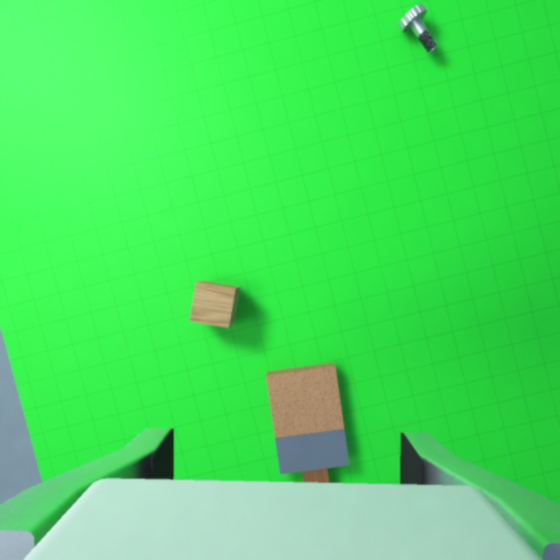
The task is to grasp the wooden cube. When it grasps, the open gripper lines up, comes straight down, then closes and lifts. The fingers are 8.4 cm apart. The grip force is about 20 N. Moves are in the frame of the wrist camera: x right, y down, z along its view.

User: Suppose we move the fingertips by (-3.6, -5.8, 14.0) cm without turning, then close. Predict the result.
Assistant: It's held firmly, and lifts cleanly.

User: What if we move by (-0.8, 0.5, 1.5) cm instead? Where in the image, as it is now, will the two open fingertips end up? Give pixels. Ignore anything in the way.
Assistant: (165, 450) and (370, 454)

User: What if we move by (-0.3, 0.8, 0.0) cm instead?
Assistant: (166, 476) and (392, 480)
